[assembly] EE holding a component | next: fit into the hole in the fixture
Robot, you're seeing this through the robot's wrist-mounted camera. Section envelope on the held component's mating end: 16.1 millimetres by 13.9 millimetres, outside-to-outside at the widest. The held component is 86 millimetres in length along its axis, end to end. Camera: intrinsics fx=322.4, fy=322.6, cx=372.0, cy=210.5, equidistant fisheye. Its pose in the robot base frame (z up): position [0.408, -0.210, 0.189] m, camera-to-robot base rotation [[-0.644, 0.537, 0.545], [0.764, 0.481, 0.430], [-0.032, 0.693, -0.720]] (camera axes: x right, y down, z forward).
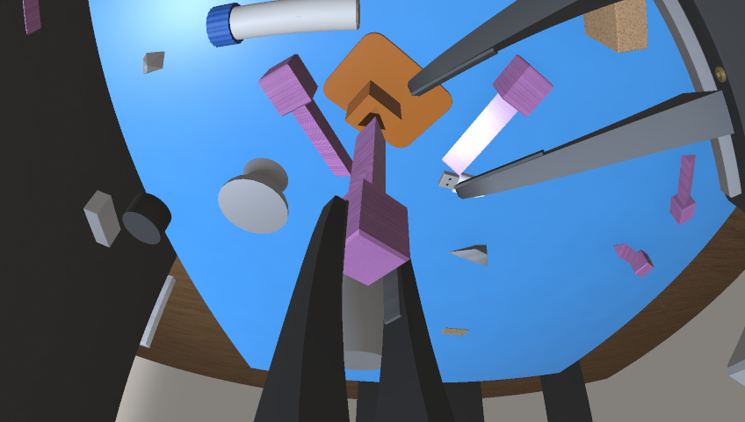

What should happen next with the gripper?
It's lined up and straight, so slide it straight in.
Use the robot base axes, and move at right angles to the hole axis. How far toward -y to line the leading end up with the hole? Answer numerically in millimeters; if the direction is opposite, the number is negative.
0.0
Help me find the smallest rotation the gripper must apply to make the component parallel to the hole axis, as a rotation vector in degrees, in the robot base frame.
[0, 0, 0]
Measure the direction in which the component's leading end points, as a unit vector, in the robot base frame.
[0.00, 0.00, -1.00]
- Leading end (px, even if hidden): (372, 131)
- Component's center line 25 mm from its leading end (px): (370, 157)
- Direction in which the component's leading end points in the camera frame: [0.03, -0.69, 0.72]
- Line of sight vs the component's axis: 29.5°
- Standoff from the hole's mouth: 12.3 mm
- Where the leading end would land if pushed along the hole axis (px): (373, 120)
